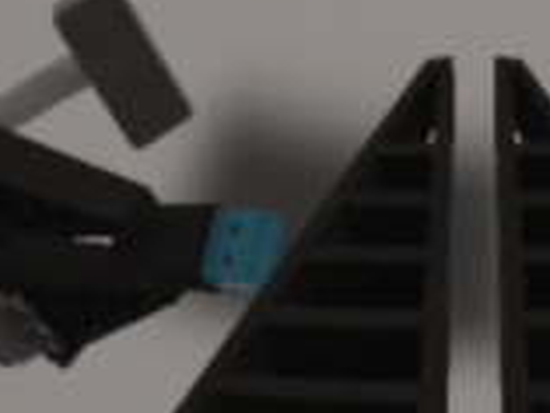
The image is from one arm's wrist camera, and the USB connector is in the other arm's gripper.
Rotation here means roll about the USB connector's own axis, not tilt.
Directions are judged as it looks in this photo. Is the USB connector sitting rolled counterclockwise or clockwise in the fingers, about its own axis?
Counterclockwise

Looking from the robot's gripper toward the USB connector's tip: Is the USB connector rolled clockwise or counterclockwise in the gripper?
Clockwise

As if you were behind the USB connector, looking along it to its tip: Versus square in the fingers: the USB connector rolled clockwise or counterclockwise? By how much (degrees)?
Clockwise, 27°

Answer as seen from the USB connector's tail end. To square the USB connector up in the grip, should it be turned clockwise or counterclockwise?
Counterclockwise
